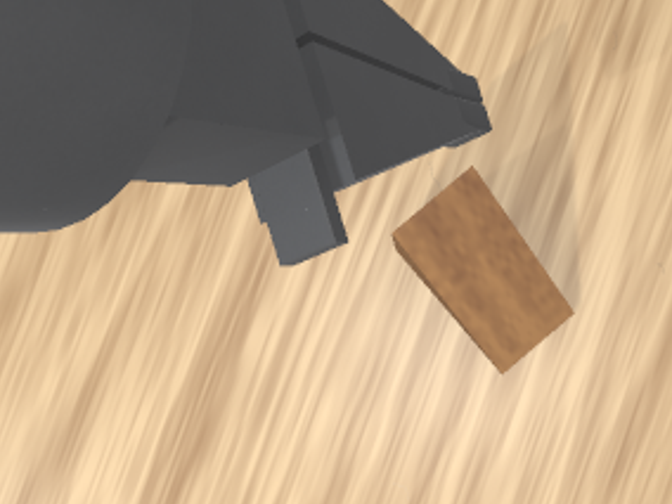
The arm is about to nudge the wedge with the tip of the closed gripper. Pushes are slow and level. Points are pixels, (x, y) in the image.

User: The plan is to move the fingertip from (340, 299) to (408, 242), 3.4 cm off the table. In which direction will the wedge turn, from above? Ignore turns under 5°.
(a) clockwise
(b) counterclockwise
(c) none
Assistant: a
